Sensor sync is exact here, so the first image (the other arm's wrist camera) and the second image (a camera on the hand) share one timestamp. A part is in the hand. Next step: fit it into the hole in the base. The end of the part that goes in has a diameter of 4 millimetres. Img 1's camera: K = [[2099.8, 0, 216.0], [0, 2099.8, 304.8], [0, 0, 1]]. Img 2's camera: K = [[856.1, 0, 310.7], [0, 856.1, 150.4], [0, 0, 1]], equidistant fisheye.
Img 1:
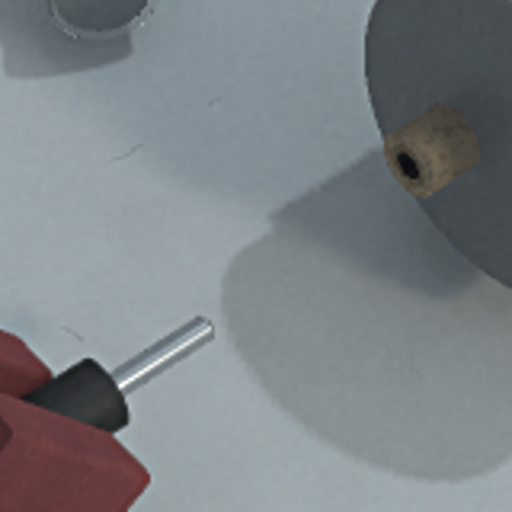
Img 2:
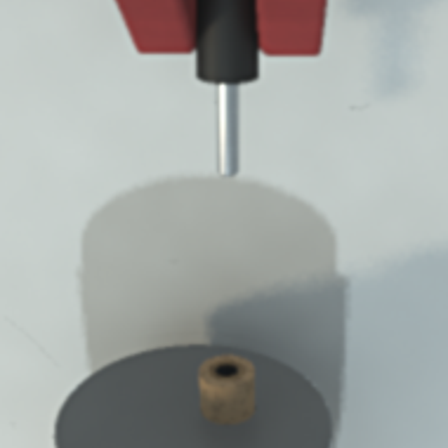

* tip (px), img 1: x=208, y=326
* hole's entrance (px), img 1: x=408, y=165
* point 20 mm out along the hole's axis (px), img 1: x=302, y=233
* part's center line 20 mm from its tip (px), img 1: x=93, y=399
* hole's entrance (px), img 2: x=226, y=370
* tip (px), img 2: x=228, y=174
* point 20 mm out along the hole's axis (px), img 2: x=224, y=278
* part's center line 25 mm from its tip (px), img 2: x=227, y=36
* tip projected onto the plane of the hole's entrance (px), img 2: x=231, y=347
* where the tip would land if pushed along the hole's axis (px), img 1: x=402, y=200

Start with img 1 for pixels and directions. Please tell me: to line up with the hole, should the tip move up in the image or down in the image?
up

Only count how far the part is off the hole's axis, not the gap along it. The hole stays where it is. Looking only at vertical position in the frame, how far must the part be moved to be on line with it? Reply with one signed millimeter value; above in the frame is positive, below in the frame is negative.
+3.7 mm

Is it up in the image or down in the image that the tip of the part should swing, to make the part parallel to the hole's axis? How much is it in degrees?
0 degrees

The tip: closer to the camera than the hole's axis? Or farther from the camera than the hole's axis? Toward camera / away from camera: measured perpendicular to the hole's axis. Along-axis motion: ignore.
farther

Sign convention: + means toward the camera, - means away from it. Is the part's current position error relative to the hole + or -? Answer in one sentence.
The error is -.
